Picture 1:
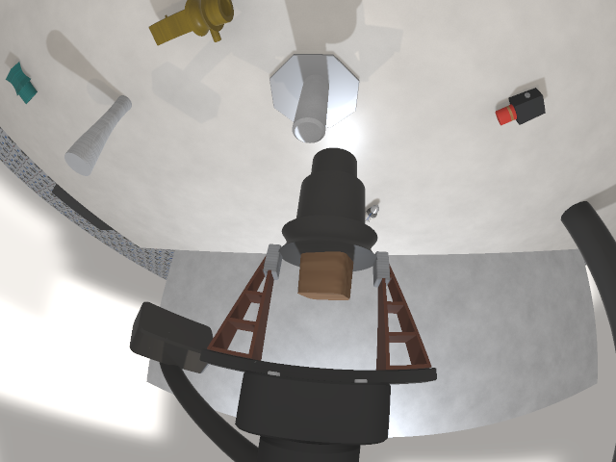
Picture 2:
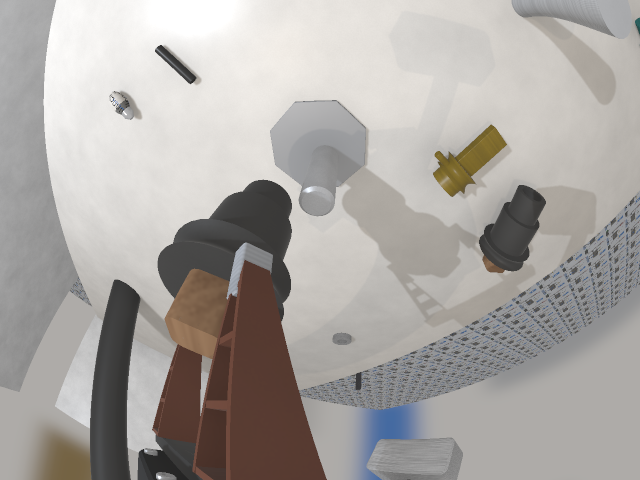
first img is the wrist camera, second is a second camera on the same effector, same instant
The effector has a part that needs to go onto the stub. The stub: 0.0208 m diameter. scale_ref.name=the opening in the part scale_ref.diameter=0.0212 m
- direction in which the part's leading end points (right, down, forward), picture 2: [0.14, -0.63, 0.76]
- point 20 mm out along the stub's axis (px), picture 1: (304, 154)
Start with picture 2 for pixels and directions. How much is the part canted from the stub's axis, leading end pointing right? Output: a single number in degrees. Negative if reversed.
3
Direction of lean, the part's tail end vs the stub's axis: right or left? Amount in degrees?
left, 3°
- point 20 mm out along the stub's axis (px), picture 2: (312, 226)
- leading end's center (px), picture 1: (334, 162)
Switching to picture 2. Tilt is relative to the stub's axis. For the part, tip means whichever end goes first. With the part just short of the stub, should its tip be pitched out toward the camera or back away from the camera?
Out toward the camera
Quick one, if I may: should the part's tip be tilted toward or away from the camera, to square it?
Toward
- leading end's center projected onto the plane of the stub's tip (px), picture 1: (335, 158)
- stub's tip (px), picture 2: (316, 203)
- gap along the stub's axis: 3.6 mm
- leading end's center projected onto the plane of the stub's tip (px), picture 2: (268, 199)
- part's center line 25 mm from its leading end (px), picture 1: (332, 193)
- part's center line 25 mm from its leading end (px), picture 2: (251, 229)
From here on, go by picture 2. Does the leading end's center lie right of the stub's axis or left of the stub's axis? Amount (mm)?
left, 26.9 mm
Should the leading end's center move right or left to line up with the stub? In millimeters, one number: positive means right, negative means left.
26.9
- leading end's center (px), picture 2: (266, 203)
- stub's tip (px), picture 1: (308, 132)
